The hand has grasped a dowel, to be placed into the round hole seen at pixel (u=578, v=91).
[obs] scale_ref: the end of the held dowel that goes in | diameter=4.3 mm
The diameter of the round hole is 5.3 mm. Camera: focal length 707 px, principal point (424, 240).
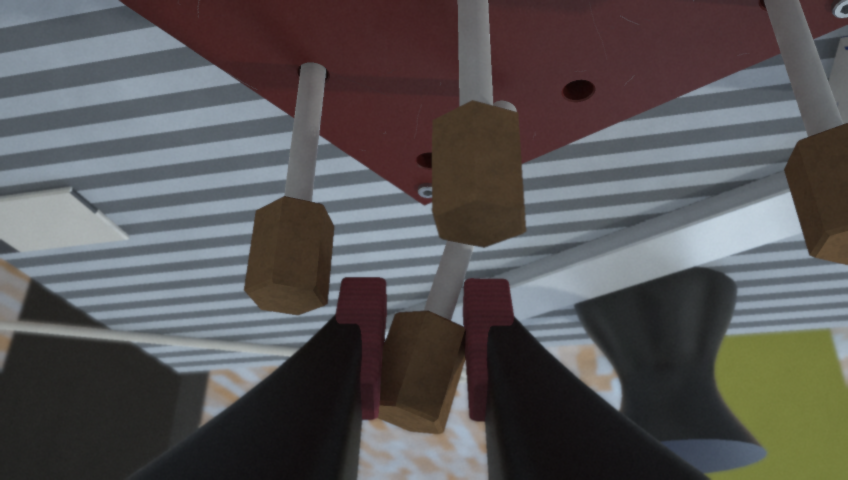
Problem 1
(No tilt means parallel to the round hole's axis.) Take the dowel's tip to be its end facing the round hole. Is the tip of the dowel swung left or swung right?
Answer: It's swung right.

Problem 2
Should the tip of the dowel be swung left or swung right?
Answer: It should be swung left.

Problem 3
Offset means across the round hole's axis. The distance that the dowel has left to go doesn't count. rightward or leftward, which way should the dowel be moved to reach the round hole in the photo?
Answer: rightward
